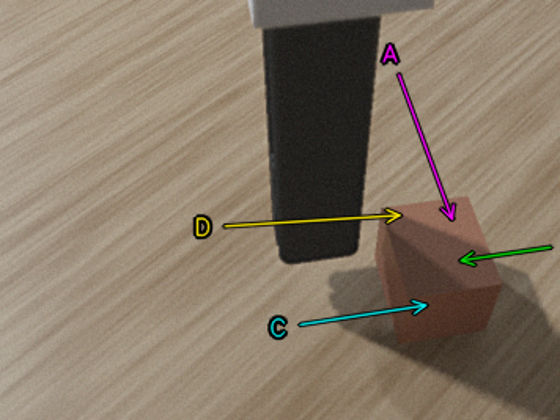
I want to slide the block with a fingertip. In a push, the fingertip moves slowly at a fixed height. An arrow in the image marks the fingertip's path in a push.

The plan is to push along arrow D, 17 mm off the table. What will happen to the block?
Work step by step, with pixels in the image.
The push goes from (224, 226) to (399, 215).
In the image, it goes mostly right.
The center of mass is at (433, 269). Projected to the push's height, it's at (436, 256).
The push's line passes above the center of mass.
Pushing right, above the center of mass, turns it clockwise.
Answer: It slides, and turns clockwise by about 35° (seen from above).
